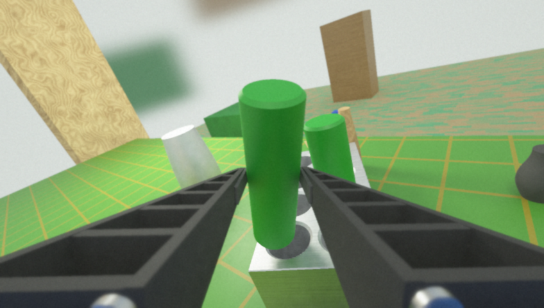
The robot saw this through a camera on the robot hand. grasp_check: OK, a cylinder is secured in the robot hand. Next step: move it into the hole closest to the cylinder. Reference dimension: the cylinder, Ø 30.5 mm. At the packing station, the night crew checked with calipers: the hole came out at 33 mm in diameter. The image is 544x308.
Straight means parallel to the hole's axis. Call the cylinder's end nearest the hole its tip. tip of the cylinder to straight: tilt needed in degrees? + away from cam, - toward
-17°
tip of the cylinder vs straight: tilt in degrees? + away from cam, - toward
+17°
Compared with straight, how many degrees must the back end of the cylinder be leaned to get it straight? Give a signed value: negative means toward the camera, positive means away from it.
+17°
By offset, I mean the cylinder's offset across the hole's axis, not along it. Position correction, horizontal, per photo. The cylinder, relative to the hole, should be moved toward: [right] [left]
Right
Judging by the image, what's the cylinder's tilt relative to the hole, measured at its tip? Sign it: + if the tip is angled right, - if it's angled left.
-12°
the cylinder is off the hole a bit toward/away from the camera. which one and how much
away, 3 mm
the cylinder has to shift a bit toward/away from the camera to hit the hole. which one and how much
toward, 3 mm
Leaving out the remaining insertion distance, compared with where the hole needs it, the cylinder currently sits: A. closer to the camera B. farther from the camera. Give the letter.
B
